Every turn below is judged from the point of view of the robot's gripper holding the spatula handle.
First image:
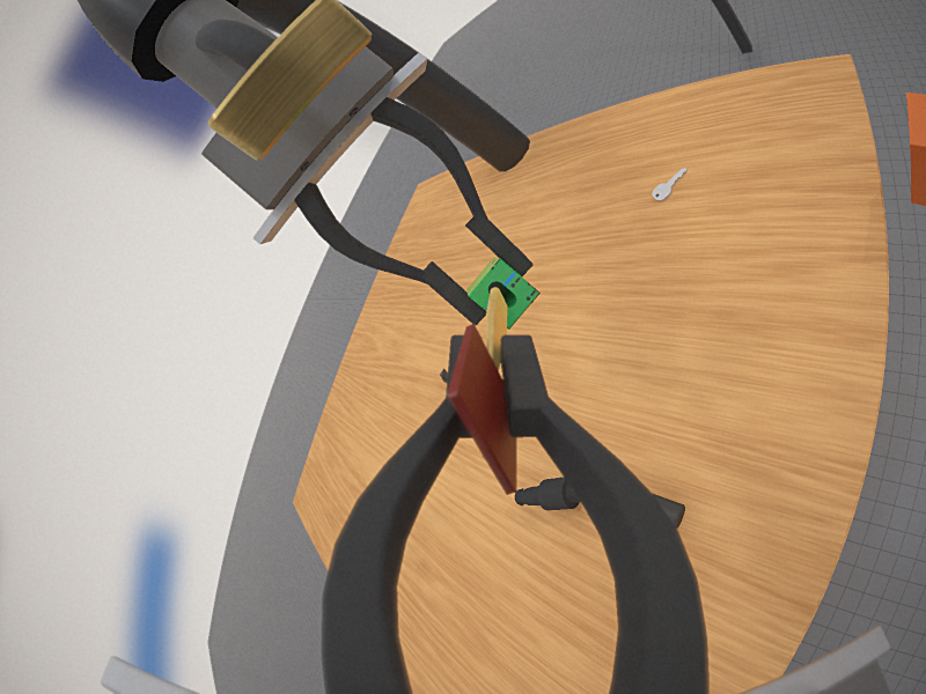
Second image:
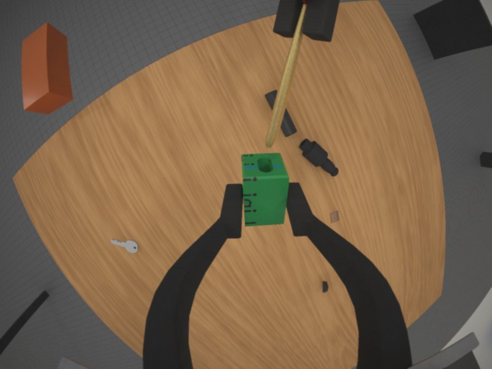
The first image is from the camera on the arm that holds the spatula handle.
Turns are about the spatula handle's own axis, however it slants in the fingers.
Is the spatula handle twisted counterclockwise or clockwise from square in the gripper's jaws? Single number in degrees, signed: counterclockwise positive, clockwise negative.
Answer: 26.3

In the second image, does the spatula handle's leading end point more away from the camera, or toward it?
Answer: Away
